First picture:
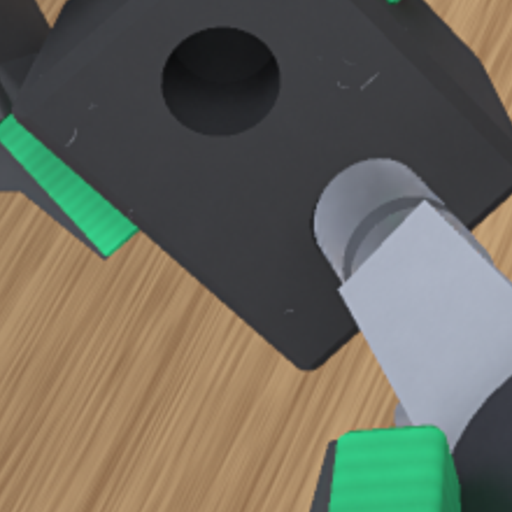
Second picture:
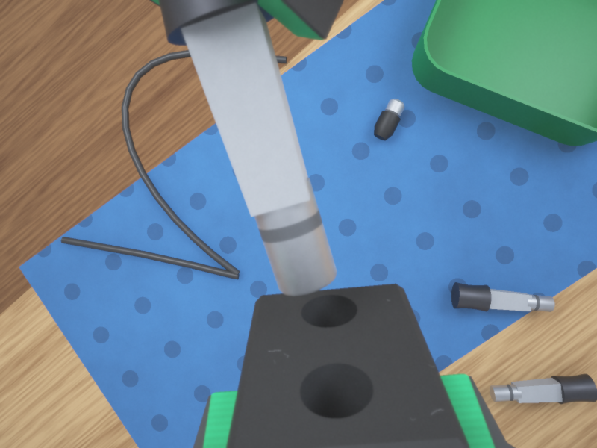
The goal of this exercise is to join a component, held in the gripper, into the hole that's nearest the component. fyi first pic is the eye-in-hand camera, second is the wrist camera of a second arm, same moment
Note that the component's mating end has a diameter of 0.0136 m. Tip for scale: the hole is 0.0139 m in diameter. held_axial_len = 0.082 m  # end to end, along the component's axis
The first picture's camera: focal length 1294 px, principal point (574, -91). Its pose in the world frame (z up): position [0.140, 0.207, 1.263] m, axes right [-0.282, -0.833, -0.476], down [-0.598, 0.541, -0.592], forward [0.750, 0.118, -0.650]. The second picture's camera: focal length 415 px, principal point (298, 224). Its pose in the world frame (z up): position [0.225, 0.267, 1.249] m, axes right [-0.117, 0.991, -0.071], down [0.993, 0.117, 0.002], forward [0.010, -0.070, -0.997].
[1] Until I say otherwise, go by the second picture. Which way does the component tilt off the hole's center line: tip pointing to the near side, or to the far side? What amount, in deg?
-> near side, 7°
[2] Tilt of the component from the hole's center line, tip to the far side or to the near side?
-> near side
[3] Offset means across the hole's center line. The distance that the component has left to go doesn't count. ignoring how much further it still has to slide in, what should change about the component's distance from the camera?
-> make it farther
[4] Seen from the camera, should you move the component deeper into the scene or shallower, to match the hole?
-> Deeper
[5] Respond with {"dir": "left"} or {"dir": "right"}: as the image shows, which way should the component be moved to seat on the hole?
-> {"dir": "right"}
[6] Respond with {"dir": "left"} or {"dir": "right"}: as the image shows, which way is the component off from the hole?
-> {"dir": "left"}
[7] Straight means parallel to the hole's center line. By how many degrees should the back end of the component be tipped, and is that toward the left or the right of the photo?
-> 10°, toward the right.
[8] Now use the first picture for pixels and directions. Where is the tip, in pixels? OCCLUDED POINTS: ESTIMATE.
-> (370, 212)
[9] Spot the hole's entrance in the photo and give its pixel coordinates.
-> (366, 220)
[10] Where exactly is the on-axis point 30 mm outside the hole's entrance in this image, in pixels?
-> (389, 347)
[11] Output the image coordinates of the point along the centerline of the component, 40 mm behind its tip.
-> (502, 382)
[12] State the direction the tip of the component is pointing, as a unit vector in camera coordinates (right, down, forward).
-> [-0.44, -0.17, 0.88]
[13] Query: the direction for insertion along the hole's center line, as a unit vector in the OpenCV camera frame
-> [-0.23, -0.21, 0.95]
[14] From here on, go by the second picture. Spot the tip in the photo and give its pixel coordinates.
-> (308, 281)
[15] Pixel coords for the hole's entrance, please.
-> (329, 310)
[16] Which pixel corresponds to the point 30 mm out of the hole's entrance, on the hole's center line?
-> (317, 195)
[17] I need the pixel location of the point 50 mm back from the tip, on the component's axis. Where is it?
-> (236, 52)
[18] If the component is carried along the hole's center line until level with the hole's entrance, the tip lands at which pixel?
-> (313, 324)
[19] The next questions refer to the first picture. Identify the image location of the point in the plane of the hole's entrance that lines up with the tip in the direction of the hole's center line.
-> (362, 172)
